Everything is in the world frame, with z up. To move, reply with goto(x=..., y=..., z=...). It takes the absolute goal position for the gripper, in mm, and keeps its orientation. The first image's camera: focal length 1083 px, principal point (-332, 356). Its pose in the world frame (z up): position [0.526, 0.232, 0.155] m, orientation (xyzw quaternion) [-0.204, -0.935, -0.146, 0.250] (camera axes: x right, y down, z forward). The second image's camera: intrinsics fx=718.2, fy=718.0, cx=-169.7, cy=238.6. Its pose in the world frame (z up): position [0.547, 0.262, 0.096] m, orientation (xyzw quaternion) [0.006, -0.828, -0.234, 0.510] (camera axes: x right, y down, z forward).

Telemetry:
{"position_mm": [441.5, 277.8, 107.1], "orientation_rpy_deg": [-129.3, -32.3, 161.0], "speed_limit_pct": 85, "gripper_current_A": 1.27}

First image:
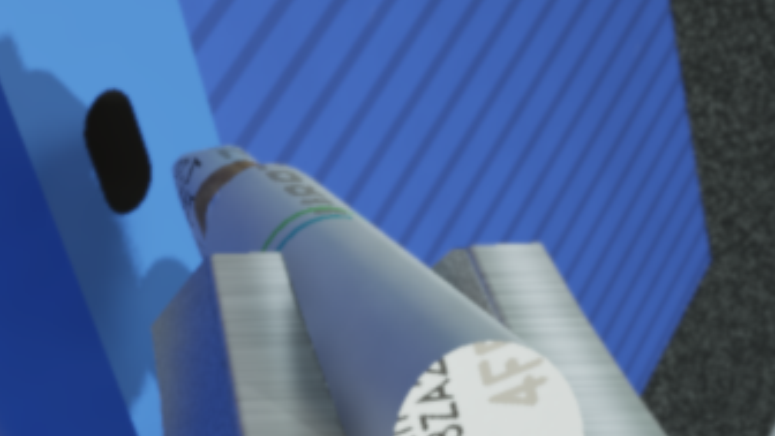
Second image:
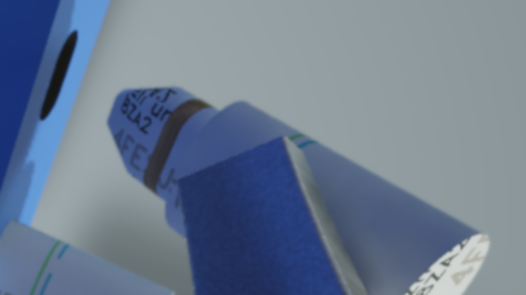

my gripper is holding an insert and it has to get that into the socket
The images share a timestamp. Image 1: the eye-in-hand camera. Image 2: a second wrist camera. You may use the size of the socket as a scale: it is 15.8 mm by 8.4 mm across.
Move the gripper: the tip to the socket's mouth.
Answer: goto(x=438.1, y=276.4, z=95.9)
